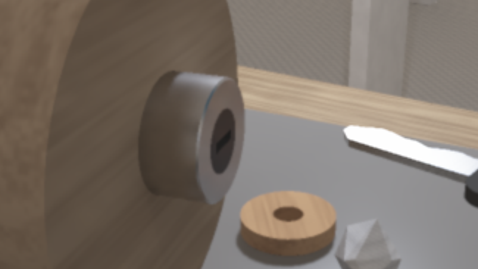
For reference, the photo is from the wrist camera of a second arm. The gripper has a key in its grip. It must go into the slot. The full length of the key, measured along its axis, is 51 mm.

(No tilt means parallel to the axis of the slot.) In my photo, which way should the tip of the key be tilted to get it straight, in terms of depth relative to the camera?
Toward the camera

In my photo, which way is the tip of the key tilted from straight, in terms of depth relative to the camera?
Away from the camera

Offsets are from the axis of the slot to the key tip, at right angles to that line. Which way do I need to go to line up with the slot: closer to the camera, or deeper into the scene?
Closer to the camera.

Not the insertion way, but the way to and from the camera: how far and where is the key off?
12 mm too far from the camera

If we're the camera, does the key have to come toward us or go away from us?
toward us

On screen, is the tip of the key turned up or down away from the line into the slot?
up

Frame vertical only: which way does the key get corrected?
Toward the bottom

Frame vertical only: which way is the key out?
Toward the top
